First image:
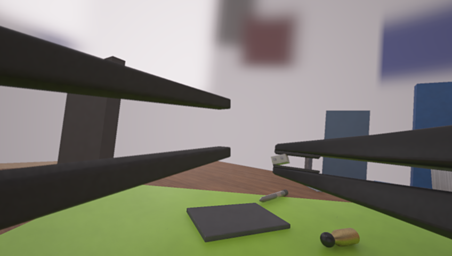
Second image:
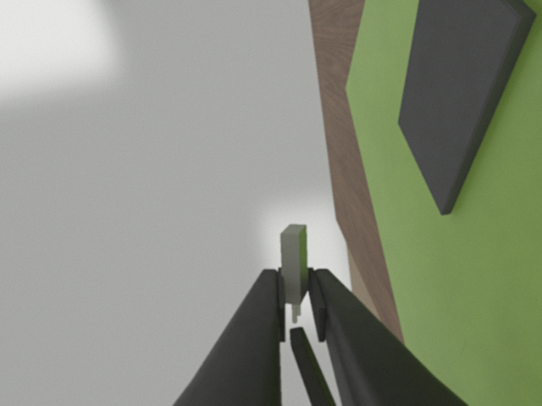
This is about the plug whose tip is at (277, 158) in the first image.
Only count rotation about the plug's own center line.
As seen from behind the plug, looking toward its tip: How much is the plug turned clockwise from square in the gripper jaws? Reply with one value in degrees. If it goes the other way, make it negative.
18
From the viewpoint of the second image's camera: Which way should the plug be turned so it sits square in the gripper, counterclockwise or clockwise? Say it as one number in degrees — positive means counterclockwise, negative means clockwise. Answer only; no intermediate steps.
18
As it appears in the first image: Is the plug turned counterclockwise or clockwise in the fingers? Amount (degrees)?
Counterclockwise, 18°
